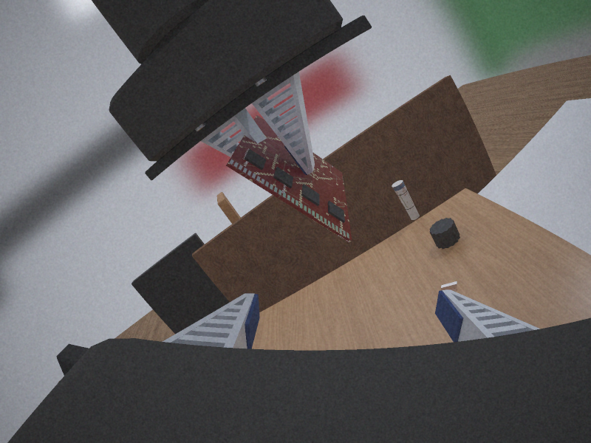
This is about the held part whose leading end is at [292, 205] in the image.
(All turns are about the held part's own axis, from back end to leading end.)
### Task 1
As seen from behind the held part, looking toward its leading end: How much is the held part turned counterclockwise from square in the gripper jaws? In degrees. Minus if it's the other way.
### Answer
-20
